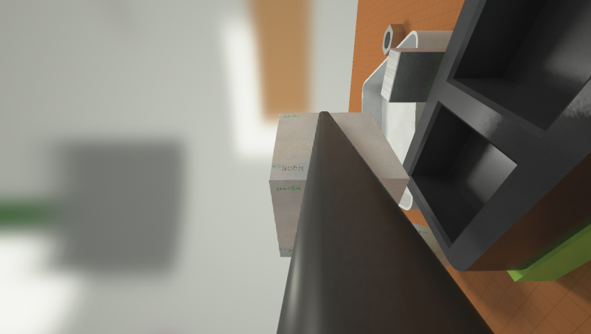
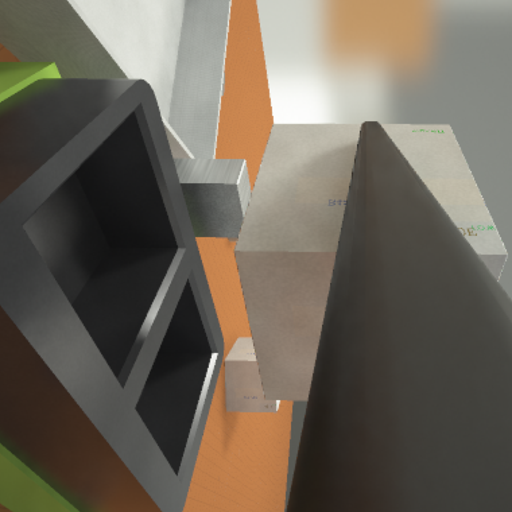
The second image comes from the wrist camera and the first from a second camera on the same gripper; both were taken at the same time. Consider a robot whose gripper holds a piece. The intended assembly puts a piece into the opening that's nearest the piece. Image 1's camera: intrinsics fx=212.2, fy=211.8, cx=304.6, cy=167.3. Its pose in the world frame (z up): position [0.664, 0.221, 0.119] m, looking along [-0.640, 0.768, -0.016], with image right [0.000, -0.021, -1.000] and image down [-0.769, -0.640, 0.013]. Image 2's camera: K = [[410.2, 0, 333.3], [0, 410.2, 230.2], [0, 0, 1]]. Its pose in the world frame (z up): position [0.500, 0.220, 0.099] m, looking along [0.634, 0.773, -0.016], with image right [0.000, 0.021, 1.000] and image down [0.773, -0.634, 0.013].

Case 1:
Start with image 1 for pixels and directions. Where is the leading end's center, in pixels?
(374, 181)
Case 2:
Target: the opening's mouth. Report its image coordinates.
(443, 172)
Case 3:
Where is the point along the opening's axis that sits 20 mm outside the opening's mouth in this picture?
(409, 172)
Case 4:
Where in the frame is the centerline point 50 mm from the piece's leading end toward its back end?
(284, 182)
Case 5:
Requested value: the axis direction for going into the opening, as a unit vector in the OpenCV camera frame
[1.00, -0.01, 0.02]
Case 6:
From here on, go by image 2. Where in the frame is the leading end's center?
(268, 257)
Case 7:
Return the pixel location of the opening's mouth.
(132, 240)
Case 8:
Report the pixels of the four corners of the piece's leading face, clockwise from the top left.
(272, 123), (286, 260), (264, 400), (233, 250)
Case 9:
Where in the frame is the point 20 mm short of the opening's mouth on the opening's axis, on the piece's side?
(197, 241)
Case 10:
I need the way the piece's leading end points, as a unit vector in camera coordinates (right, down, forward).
[-1.00, -0.01, 0.02]
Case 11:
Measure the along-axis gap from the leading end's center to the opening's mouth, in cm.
4.3 cm
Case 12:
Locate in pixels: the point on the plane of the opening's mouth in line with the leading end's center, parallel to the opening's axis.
(122, 255)
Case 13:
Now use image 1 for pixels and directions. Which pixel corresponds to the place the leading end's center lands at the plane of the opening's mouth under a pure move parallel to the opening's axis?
(449, 180)
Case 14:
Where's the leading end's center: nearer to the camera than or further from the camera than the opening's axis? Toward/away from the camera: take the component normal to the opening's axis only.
Nearer
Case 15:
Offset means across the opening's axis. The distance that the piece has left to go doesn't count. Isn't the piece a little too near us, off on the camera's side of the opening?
Yes
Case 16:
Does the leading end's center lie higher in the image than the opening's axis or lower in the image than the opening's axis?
Lower
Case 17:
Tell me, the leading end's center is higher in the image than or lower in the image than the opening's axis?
Lower
